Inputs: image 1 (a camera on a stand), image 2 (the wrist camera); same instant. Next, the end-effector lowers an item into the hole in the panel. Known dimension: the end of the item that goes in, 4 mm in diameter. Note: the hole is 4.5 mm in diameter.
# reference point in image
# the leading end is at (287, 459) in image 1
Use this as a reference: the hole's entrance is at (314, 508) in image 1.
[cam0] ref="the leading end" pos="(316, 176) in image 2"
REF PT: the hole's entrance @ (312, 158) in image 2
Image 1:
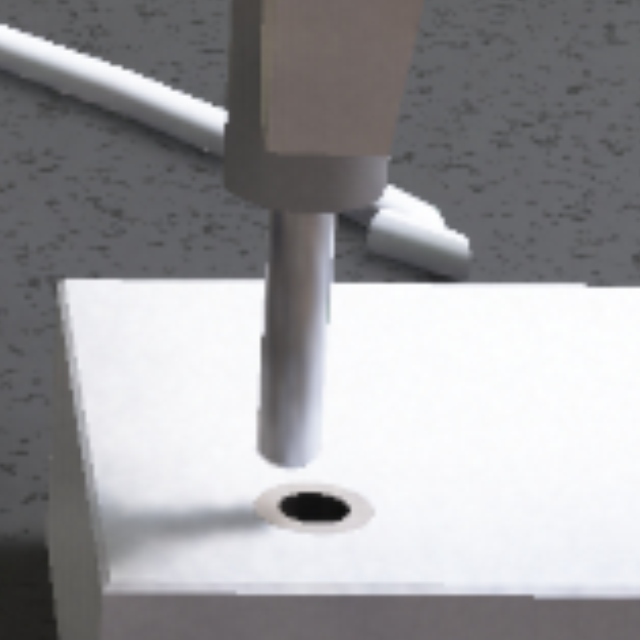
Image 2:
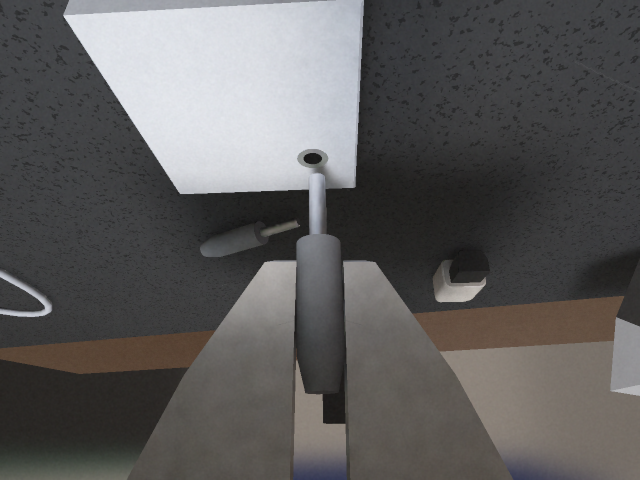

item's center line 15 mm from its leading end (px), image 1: (301, 230)
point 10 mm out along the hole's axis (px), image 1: (324, 359)
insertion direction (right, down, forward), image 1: [-0.04, 0.92, 0.38]
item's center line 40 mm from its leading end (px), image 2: (320, 343)
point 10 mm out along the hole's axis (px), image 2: (312, 193)
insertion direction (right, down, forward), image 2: [-0.01, -0.90, 0.44]
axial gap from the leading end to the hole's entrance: 4 mm
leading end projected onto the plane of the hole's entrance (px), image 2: (316, 163)
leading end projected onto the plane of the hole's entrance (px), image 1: (283, 514)
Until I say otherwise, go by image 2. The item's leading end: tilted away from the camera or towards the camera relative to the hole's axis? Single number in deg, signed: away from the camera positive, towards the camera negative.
-0.4
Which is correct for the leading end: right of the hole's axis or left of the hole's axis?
right
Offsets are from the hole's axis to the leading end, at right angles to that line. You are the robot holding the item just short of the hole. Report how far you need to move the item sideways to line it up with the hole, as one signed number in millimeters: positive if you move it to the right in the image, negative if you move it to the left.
-1 mm
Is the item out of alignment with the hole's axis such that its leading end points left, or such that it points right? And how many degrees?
left, 0.7 deg
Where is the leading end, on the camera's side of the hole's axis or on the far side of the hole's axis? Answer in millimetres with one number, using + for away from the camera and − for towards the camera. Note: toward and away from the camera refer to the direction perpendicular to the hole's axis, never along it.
2
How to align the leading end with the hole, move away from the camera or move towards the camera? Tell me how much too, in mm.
towards, 2 mm
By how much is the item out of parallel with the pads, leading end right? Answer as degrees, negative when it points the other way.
-1.3
